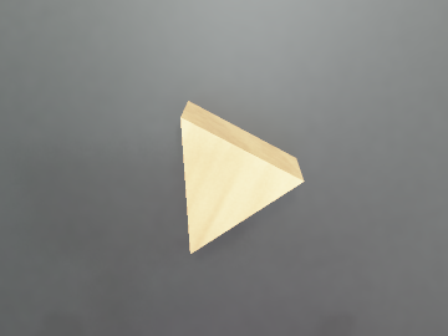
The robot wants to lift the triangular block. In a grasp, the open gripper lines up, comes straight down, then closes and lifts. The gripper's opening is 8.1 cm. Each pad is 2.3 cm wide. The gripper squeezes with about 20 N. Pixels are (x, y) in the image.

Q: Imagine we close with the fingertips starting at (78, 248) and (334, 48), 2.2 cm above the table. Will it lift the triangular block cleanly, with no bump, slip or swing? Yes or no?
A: No
